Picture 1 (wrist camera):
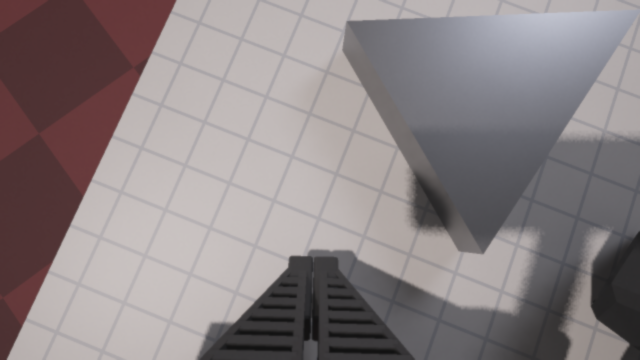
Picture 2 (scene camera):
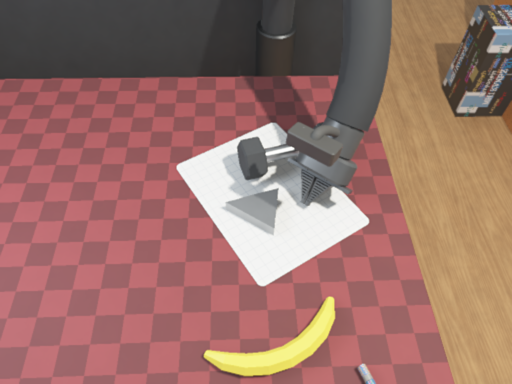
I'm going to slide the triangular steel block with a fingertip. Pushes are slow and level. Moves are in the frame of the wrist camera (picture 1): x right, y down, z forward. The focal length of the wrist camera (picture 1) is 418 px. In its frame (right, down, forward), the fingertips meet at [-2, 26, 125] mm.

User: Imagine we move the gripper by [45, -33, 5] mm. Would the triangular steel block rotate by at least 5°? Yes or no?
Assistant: Yes
